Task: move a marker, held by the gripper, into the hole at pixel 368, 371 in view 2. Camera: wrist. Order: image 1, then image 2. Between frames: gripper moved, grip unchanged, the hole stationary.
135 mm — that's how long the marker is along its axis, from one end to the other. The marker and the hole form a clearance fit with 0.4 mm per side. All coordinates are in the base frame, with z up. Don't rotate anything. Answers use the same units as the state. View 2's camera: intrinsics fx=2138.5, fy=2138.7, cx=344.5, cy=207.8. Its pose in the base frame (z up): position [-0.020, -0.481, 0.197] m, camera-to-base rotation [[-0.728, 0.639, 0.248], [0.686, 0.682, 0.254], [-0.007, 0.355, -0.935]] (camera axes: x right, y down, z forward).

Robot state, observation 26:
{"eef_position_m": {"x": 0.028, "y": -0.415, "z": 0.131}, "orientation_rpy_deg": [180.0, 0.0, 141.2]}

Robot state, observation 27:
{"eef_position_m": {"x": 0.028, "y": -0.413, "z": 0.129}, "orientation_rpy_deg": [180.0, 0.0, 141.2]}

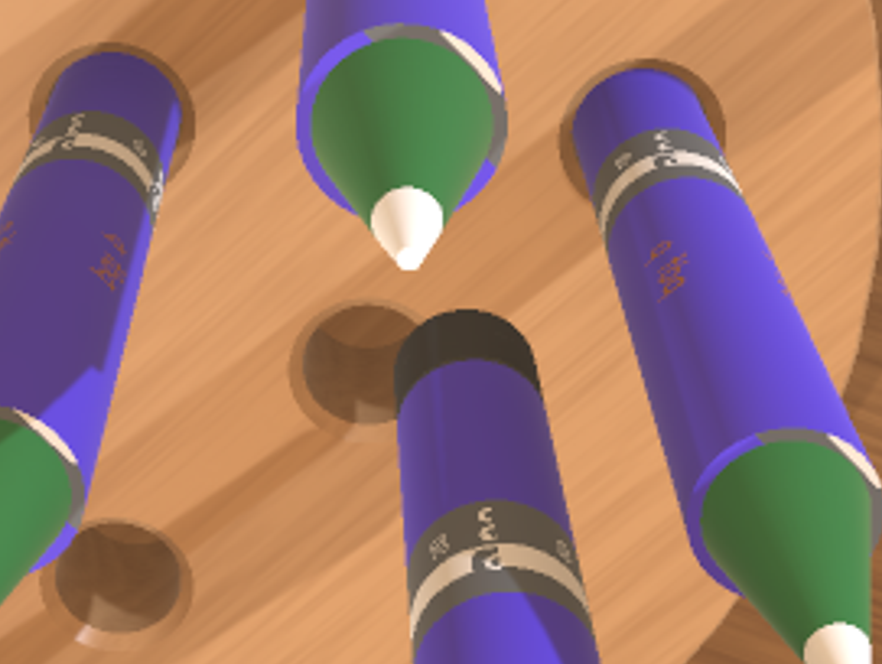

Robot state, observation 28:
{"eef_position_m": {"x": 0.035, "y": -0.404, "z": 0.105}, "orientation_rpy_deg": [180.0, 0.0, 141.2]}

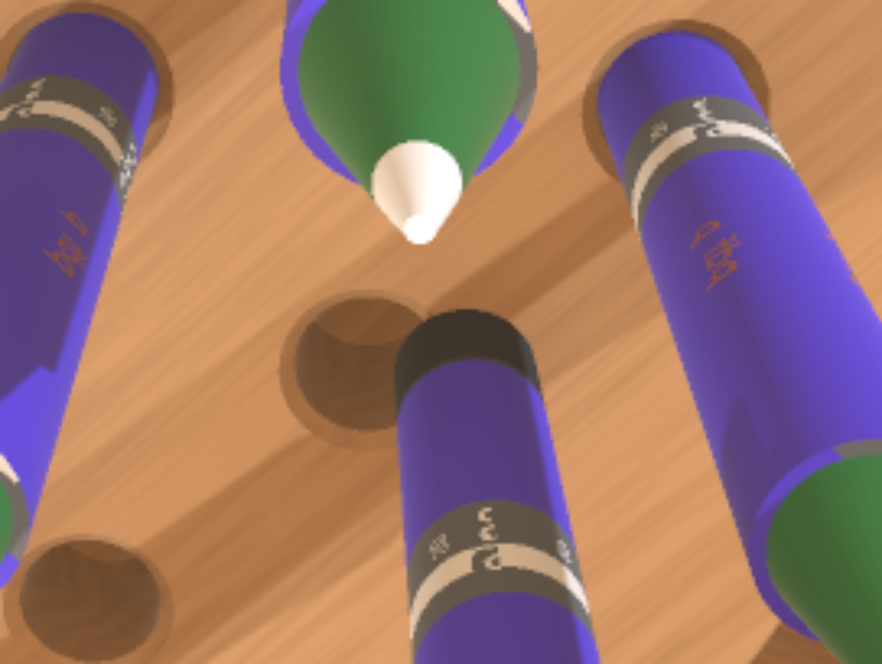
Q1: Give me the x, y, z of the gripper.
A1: {"x": 0.035, "y": -0.404, "z": 0.105}

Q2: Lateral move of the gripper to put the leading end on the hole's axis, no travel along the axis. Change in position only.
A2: {"x": 0.008, "y": -0.006, "z": 0.000}

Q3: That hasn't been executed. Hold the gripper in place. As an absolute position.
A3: {"x": 0.035, "y": -0.404, "z": 0.105}
